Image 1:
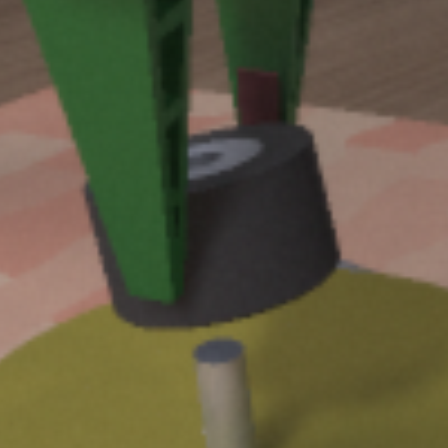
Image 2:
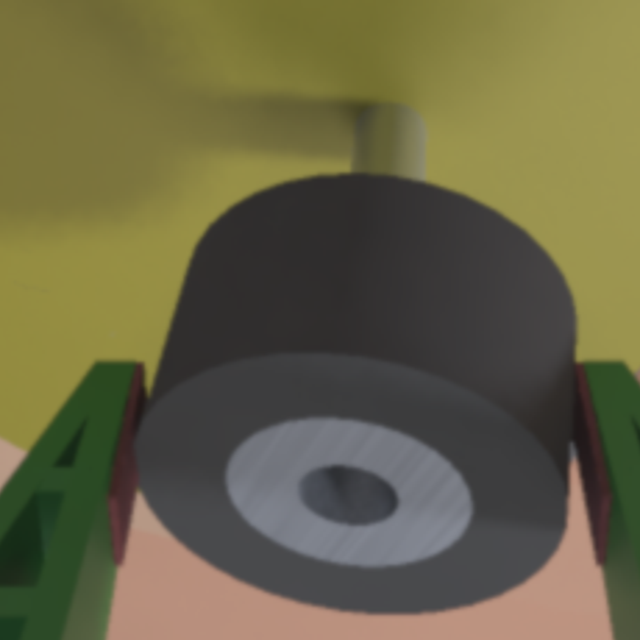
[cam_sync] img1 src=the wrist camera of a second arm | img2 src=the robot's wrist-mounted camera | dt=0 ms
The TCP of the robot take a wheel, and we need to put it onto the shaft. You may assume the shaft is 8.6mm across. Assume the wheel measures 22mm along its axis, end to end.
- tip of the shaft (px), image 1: (218, 351)
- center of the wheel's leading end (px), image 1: (228, 284)
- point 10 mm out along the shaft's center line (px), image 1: (211, 298)
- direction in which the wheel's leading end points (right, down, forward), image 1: [0.24, 0.95, 0.20]
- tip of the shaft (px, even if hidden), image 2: (382, 257)
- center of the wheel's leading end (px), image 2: (379, 309)
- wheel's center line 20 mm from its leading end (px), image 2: (350, 480)
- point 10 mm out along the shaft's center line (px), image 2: (379, 318)
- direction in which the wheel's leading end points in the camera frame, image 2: [0.14, -0.66, 0.73]
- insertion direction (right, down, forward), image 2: [0.05, -0.54, 0.84]
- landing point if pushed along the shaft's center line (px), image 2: (384, 230)
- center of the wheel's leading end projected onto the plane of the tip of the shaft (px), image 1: (237, 353)
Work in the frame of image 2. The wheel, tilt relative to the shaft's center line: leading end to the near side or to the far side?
near side
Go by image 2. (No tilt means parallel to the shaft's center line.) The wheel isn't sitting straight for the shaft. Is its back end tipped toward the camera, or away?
Away
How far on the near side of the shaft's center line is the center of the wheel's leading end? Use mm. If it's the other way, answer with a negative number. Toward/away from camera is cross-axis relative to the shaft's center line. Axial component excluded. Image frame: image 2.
+4
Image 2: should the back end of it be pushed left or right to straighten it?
right
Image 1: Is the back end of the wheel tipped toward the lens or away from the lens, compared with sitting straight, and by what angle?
Away from the lens, 9.0°
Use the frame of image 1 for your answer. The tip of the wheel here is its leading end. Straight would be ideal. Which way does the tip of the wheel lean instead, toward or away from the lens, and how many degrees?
Toward the lens, 9.0°
